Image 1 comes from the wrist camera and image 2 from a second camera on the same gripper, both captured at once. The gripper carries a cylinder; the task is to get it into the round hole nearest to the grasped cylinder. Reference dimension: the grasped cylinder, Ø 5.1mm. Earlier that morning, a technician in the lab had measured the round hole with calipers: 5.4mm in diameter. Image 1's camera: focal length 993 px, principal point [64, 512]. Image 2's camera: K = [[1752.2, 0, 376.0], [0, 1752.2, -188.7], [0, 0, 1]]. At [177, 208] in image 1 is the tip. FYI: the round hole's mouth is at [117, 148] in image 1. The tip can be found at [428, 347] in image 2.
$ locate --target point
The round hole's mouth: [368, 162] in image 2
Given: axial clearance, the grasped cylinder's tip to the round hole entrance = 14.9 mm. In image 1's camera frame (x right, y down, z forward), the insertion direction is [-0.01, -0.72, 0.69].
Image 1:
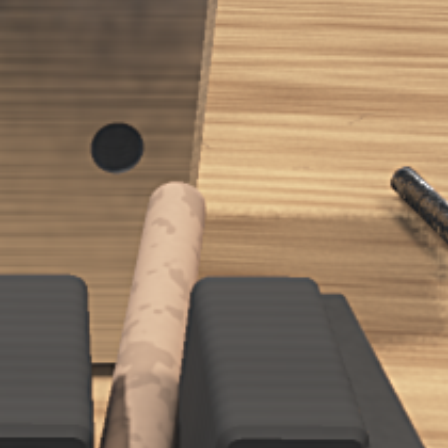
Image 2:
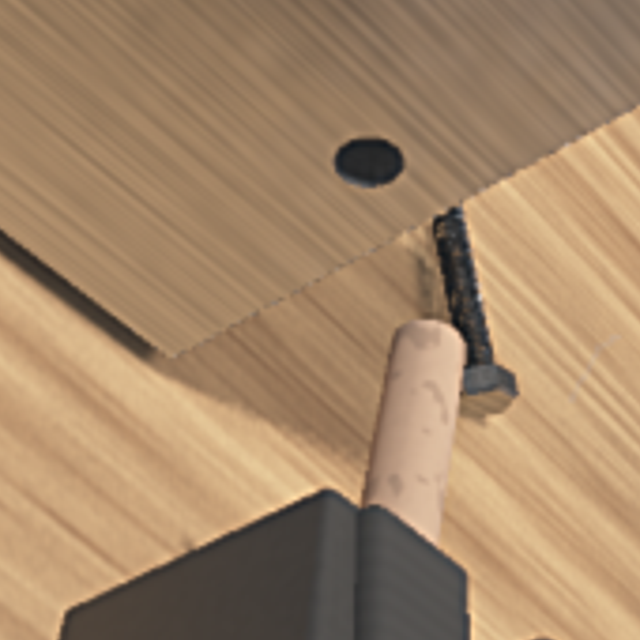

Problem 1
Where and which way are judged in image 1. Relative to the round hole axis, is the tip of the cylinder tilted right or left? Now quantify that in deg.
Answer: 10.4 degrees right
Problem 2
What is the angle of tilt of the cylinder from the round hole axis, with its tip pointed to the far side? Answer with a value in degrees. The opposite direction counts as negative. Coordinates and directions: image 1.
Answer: -0.8
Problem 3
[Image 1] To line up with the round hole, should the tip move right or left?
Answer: Left
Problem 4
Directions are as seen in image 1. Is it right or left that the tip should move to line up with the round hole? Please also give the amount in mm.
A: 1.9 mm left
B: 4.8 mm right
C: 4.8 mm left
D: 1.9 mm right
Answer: C
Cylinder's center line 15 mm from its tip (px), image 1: [159, 312]
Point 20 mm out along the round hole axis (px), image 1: [128, 256]
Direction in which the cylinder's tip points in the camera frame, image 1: [0.17, -0.74, 0.65]
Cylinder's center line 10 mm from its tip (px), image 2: [408, 463]
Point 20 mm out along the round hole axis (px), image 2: [366, 386]
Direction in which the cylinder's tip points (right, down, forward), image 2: [0.15, -0.46, 0.87]
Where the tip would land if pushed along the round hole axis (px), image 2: [424, 186]
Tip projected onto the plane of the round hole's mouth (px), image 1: [163, 131]
